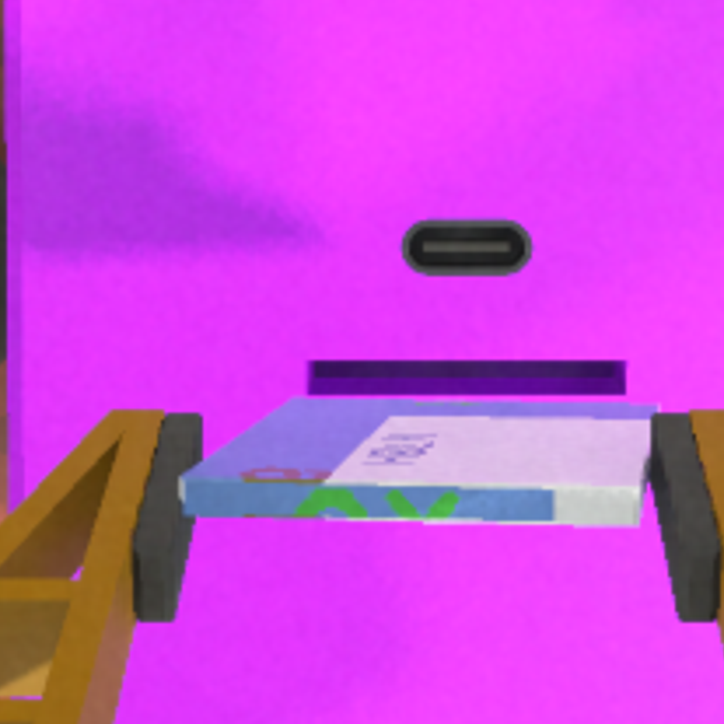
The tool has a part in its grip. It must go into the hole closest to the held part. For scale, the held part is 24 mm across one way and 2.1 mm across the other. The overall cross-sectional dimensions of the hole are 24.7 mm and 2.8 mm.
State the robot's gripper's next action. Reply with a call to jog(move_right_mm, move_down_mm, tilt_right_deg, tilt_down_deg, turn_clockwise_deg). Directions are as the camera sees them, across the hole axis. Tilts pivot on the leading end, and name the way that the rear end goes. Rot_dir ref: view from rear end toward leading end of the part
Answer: jog(0.0, 0.3, 8, -1, 0)

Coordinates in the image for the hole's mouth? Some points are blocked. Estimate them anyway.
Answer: (466, 377)

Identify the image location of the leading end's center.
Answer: (474, 416)

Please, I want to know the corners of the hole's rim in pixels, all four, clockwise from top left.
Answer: (306, 359), (626, 359), (626, 395), (306, 395)

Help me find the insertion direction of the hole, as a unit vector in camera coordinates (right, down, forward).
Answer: [0.00, -0.04, 1.00]

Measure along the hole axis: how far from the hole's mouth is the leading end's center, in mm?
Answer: Can't tell exactly when looking along the axis: probably 16 to 35 mm. A look from the side would help.

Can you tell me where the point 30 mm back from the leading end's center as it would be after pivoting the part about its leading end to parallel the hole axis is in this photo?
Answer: (486, 485)

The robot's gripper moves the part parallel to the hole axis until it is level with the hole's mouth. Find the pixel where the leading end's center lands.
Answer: (466, 373)

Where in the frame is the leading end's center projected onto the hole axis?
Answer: (474, 421)

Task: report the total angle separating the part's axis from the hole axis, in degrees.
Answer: 7.6 degrees
